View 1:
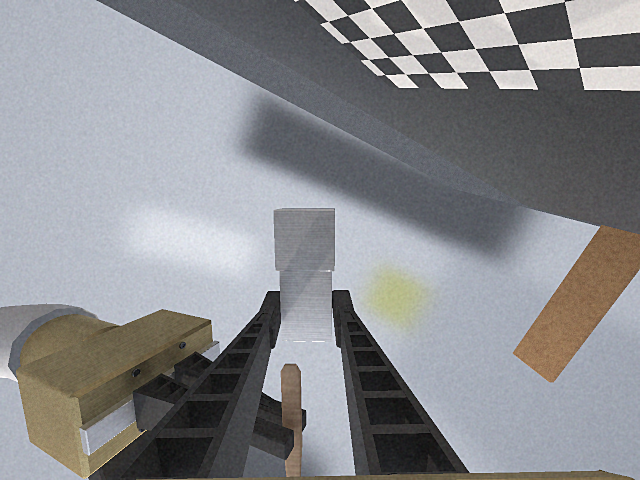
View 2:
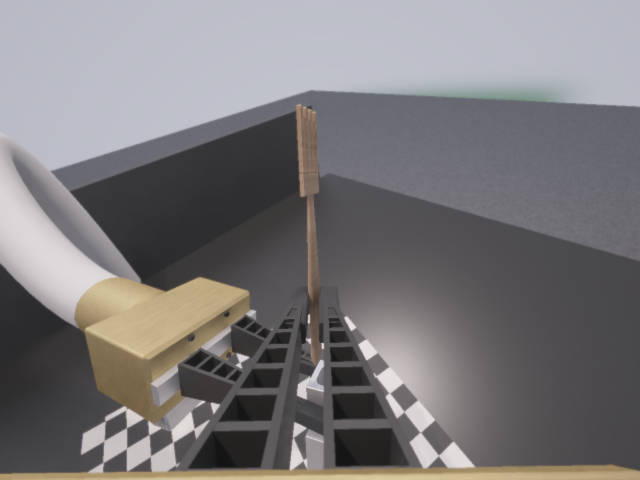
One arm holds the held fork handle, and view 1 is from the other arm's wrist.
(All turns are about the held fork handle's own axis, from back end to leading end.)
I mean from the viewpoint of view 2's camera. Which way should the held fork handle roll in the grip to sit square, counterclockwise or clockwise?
Counterclockwise
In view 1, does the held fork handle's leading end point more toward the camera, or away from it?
Toward
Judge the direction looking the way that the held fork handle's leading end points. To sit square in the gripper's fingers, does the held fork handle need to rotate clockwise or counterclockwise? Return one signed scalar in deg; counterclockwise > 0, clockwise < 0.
20
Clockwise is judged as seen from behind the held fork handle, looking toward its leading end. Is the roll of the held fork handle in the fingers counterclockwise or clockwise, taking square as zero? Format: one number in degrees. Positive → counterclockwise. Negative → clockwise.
-20
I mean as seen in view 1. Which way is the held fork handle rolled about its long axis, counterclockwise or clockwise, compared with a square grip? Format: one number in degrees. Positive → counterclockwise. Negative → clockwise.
20
